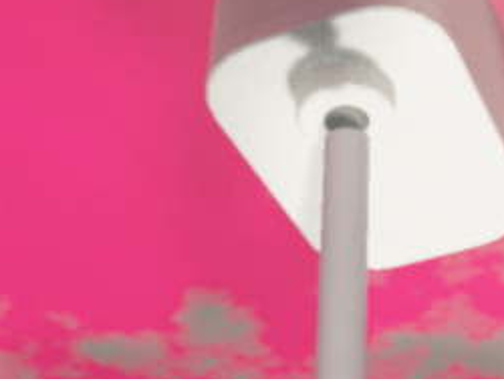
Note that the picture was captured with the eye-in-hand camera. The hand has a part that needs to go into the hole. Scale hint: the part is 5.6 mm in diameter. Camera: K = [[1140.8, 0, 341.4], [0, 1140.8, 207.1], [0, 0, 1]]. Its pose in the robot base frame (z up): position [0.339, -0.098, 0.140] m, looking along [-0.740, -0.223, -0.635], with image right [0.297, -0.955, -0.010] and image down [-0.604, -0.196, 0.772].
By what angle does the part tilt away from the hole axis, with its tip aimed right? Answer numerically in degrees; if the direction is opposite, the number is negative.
+1

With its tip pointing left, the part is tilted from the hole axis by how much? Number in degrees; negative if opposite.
-1

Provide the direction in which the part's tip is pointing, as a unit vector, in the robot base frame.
[0.27, 0.06, -0.96]

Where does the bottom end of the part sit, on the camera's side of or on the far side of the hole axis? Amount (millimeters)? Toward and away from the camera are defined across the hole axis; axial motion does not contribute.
camera's side, 4.6 mm

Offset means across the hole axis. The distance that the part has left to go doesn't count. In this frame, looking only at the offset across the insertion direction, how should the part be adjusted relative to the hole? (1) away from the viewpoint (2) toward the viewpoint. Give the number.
1

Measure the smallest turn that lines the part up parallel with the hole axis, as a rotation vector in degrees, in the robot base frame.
[-4, 15, 0]

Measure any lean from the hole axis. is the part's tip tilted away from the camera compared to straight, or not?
no

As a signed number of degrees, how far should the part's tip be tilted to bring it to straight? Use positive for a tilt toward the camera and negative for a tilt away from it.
-16°

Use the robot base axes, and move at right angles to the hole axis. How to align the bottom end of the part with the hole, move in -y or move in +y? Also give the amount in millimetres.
-y, 1.2 mm

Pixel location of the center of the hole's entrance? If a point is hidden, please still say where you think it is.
[346, 122]

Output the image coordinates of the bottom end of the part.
[347, 138]

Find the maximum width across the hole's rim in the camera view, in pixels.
46 px

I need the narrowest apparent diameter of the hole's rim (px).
32 px

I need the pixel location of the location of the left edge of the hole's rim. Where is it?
[323, 121]

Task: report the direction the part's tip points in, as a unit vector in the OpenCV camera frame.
[0.03, -0.92, 0.40]

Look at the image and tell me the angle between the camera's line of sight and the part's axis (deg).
63°

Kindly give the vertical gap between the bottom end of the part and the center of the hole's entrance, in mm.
7.2 mm

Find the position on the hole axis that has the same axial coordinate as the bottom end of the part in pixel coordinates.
[345, 163]

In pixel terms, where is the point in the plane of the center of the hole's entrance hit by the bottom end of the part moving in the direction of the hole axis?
[347, 96]
